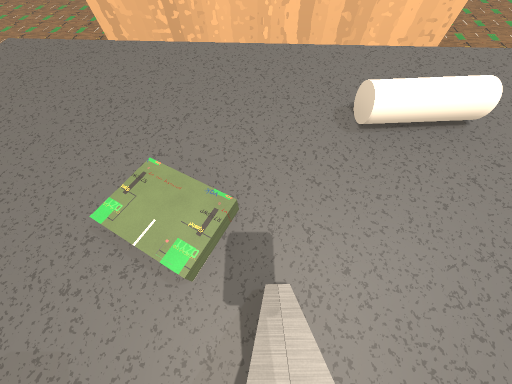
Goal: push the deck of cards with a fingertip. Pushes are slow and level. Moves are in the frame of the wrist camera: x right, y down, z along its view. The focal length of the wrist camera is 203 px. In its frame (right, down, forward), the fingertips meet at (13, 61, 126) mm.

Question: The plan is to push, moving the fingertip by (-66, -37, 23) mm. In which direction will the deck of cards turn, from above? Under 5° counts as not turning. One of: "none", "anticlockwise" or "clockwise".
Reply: none
